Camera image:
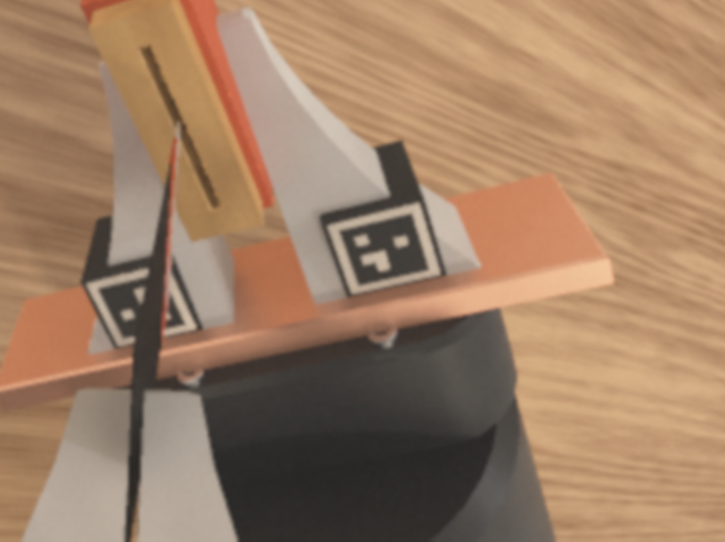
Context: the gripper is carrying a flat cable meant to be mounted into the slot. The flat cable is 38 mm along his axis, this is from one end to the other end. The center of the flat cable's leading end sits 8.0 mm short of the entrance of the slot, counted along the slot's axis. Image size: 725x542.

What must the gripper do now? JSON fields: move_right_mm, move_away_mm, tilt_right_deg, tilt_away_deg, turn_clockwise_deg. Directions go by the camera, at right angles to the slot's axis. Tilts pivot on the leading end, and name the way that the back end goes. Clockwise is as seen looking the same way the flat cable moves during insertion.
{"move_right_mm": 0.6, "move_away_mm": -7.7, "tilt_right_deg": 4, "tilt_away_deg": 7, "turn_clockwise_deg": -23}
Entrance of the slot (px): (182, 133)
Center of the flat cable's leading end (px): (173, 214)
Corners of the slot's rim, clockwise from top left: (139, 49), (149, 46), (220, 208), (211, 210)
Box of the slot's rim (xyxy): [139, 46, 220, 210]
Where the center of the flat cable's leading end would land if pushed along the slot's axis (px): (175, 175)
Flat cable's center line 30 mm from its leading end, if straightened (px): (159, 423)
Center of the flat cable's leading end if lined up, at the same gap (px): (180, 170)
